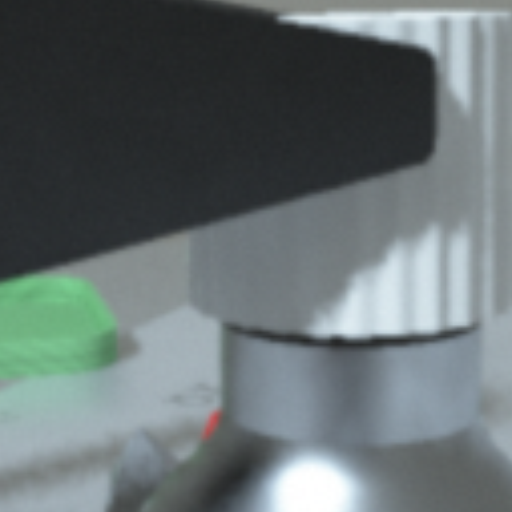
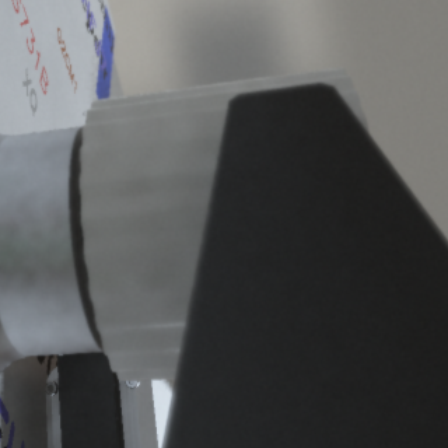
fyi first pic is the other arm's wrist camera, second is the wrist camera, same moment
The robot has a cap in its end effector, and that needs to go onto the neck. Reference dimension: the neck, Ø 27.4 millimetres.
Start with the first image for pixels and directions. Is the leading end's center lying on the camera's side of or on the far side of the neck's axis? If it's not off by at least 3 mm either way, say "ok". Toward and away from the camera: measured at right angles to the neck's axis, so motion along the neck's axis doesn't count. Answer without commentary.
ok

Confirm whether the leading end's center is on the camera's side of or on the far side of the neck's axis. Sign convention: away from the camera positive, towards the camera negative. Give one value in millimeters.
0
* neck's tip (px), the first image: [349, 310]
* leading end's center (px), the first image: [349, 297]
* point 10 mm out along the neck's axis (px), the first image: [348, 217]
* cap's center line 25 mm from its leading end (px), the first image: [346, 58]
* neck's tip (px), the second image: [102, 234]
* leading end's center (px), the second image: [114, 233]
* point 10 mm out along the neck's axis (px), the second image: [182, 226]
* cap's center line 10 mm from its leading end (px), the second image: [195, 226]
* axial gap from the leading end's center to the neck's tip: 1 mm
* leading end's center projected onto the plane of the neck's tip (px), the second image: [102, 234]
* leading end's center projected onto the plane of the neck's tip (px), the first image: [349, 311]
